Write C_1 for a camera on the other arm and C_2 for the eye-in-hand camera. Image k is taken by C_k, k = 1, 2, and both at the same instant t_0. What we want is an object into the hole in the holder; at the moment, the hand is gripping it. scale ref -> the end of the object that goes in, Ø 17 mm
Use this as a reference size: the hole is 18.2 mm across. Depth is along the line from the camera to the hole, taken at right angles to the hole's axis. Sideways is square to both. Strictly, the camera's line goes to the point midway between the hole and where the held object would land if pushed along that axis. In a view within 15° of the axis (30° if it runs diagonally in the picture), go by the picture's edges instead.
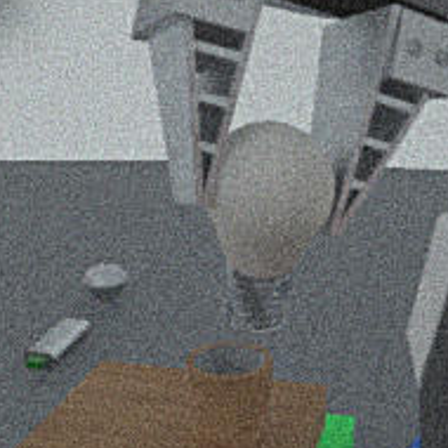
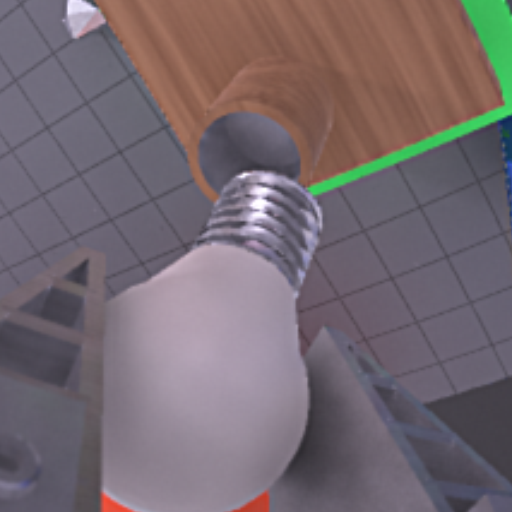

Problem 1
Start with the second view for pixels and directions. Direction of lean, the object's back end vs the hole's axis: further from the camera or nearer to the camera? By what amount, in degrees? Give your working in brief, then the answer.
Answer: If it were straight, the object would be seen about 32° from end-on
It's seen about 46° from end-on
Its back end leans 46 - 32 = 14° further from the camera, so its leading end points nearer to the camera
Final answer: Further, 14 degrees
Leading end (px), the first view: (254, 316)
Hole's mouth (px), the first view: (229, 359)
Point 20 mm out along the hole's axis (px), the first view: (227, 285)
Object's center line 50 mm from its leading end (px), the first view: (273, 131)
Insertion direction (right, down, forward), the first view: [0.06, 0.93, 0.36]
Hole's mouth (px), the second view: (248, 161)
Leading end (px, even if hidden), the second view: (273, 209)
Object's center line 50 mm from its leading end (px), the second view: (136, 491)
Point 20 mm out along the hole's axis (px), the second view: (213, 219)
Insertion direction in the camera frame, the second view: [0.36, -0.38, 0.85]
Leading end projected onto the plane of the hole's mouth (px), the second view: (287, 179)
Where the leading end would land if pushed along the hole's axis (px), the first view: (255, 354)
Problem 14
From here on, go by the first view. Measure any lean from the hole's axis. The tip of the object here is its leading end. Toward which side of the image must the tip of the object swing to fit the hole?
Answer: Right
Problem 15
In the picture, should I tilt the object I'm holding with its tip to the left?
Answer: No
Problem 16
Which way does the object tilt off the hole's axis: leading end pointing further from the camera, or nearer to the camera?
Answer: Further
